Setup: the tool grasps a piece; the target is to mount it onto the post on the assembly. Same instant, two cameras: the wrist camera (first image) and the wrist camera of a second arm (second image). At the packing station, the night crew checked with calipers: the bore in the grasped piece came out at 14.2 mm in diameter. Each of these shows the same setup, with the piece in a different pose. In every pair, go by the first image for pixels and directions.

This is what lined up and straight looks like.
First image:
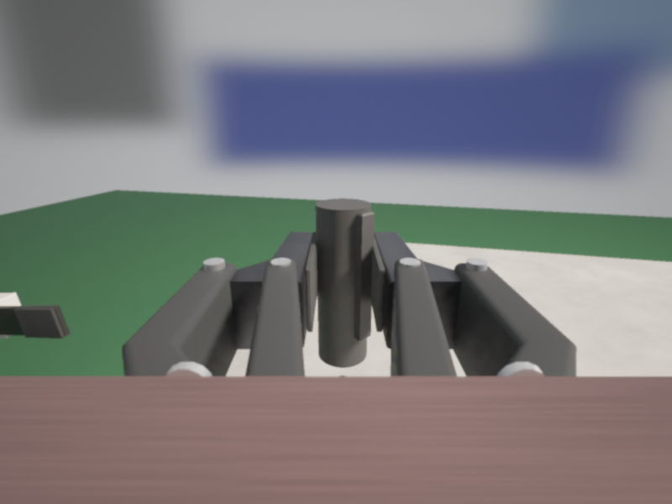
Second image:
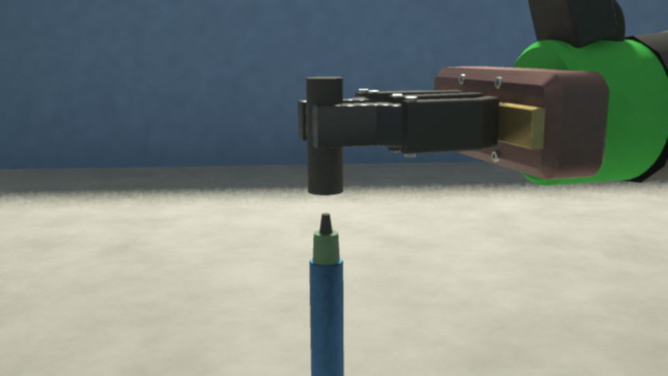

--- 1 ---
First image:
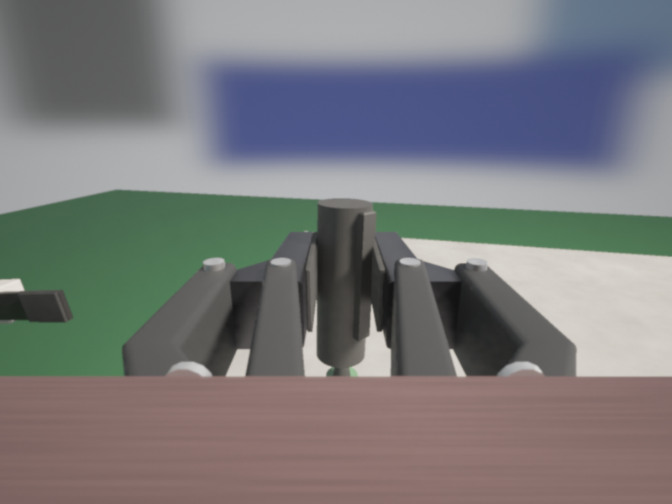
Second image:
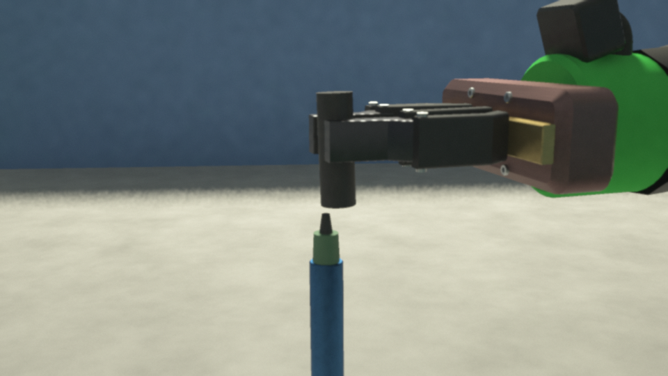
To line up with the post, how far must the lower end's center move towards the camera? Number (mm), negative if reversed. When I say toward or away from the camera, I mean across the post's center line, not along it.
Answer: -5.8
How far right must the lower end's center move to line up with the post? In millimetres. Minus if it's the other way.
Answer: 0.4
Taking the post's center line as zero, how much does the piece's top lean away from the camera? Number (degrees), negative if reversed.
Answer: 1
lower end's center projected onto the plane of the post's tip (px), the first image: (340, 363)
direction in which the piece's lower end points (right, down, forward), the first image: [-0.02, 0.96, 0.29]

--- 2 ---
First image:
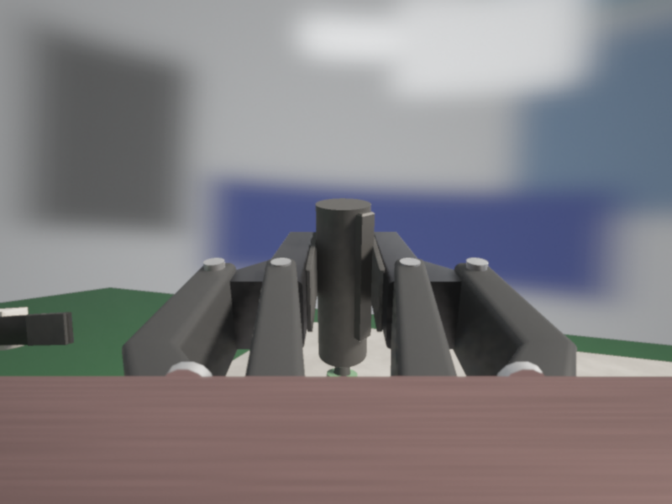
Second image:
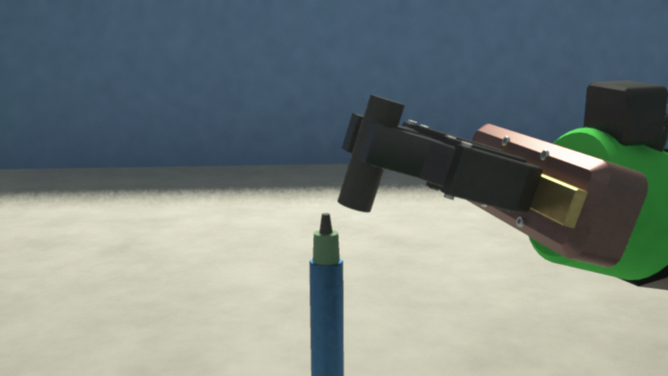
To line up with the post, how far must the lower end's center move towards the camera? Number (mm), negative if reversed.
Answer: -13.0
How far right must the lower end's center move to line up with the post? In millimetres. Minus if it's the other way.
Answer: 0.3
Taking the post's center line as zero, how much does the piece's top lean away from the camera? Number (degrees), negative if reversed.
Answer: -17
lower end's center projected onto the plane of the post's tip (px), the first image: (342, 360)
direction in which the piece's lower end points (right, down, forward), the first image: [0.00, 0.95, 0.31]

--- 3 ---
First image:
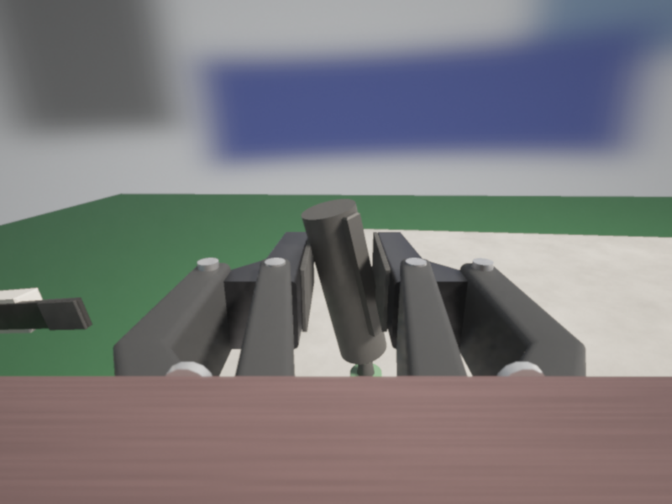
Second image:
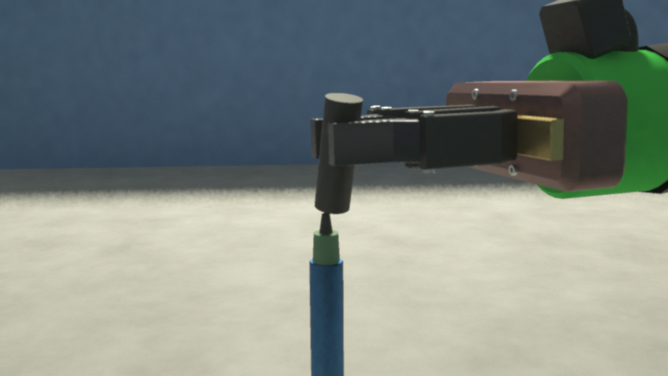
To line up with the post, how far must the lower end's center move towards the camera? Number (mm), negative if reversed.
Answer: -2.7
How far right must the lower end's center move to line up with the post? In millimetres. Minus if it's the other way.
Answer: 0.6
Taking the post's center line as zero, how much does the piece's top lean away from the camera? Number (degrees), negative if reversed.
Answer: -4
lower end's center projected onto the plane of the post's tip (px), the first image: (363, 355)
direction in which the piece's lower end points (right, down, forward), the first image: [0.23, 0.90, 0.38]

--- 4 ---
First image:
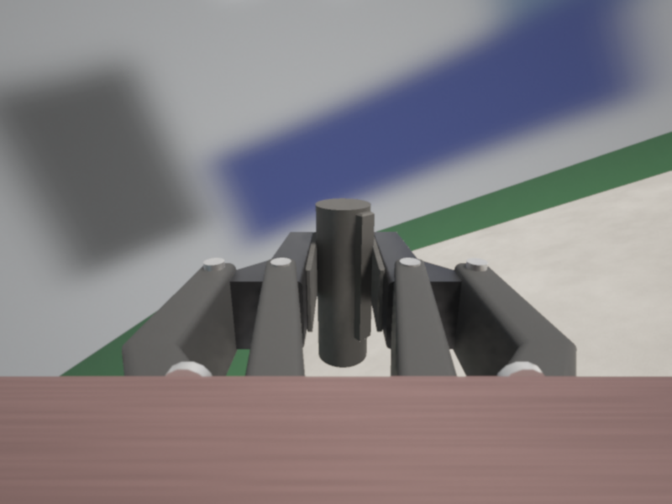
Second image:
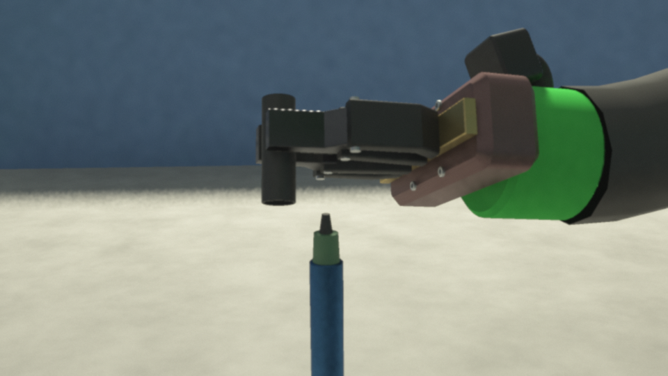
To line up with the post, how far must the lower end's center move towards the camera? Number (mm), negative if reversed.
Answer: 13.8
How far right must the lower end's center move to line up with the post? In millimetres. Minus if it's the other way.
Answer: -18.5
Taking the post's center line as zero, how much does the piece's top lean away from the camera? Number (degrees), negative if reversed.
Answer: -13
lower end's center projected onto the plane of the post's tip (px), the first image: (346, 361)
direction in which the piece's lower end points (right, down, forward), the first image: [0.00, 0.95, 0.31]
